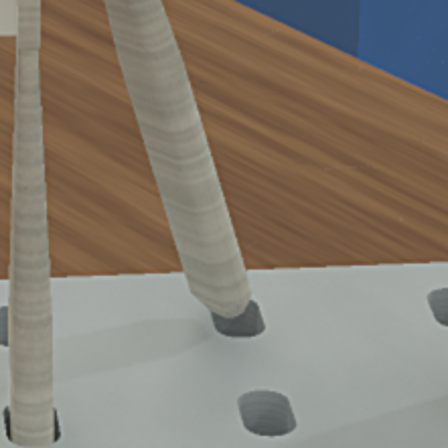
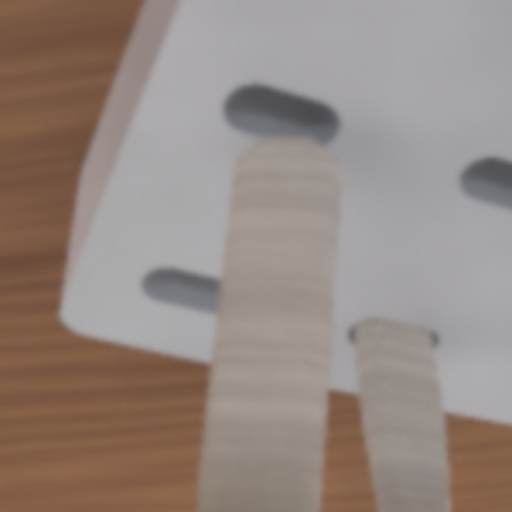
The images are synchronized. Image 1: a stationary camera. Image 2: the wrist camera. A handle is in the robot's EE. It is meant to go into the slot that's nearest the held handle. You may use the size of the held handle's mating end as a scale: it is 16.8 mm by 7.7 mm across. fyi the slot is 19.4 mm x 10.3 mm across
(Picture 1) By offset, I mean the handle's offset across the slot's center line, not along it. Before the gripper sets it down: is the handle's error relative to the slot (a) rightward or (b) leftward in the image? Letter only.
b
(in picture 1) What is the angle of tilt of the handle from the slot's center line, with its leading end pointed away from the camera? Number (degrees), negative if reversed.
2
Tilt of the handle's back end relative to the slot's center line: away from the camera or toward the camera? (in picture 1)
Toward
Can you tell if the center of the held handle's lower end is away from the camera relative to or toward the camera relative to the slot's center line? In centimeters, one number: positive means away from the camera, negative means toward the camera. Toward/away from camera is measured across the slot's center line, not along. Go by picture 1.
-0.27
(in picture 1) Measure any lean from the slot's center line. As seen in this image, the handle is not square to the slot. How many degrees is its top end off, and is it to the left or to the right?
16 degrees, to the left
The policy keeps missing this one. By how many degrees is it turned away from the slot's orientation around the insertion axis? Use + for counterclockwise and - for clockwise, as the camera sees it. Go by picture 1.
28°
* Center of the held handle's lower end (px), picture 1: (225, 308)
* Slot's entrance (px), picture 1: (237, 316)
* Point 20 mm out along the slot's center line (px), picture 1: (238, 227)
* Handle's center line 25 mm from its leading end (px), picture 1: (193, 200)
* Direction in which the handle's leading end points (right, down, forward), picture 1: [0.25, 0.83, 0.50]
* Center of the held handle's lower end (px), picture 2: (290, 146)
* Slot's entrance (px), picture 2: (282, 117)
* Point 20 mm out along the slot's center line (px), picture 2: (286, 206)
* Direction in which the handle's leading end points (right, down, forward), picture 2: [0.08, -0.88, 0.47]
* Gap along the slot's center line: 0.32 cm
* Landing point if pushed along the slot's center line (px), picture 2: (289, 133)
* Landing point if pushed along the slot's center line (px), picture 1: (225, 322)
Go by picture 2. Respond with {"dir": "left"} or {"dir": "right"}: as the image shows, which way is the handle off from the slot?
{"dir": "right"}
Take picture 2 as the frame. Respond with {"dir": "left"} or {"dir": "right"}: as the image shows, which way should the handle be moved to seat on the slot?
{"dir": "left"}
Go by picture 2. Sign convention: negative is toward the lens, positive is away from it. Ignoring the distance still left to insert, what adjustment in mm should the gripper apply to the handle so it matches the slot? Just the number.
-3.4
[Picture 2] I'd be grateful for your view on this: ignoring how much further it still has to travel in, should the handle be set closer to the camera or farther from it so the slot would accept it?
closer
